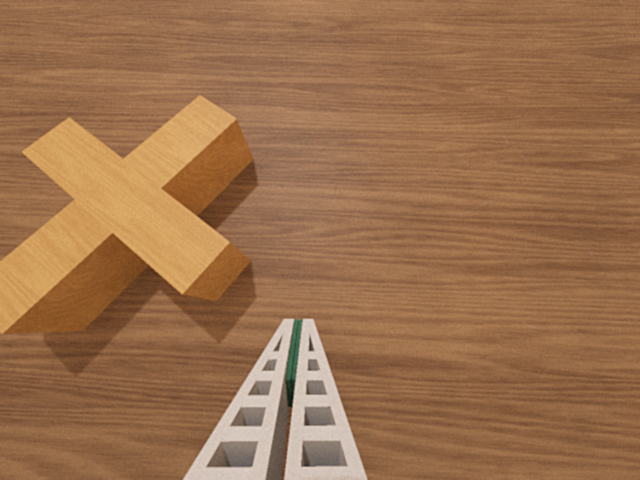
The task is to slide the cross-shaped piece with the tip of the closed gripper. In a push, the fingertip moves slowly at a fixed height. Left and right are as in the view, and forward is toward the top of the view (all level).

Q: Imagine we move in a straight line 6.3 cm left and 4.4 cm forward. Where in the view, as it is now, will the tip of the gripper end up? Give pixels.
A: (177, 239)

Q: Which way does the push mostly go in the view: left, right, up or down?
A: left

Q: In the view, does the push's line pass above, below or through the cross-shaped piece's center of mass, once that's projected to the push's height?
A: Through it

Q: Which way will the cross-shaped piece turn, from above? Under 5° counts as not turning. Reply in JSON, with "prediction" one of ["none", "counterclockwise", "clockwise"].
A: {"prediction": "none"}

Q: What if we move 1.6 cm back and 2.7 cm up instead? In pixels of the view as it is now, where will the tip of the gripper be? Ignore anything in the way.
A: (290, 389)

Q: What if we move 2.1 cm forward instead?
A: (300, 283)

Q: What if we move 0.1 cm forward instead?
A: (299, 330)
